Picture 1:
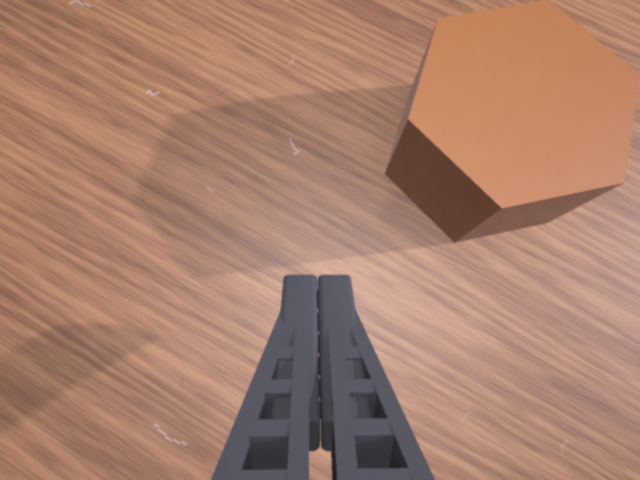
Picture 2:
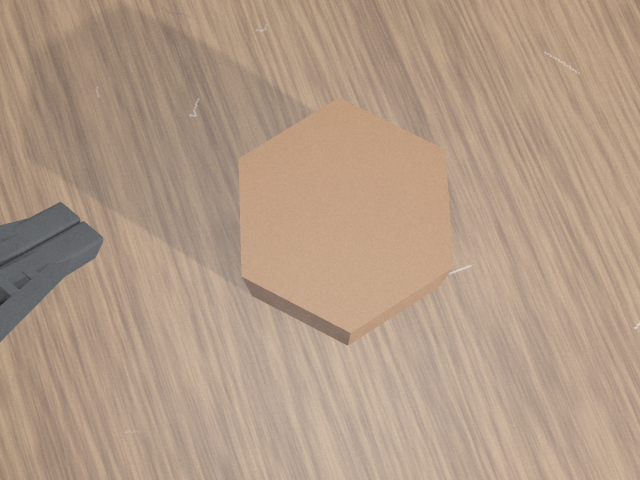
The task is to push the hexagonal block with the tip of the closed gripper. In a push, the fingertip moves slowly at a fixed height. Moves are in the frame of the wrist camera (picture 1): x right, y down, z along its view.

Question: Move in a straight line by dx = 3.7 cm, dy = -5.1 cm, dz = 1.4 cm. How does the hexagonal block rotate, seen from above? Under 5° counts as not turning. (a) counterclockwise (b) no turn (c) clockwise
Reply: c
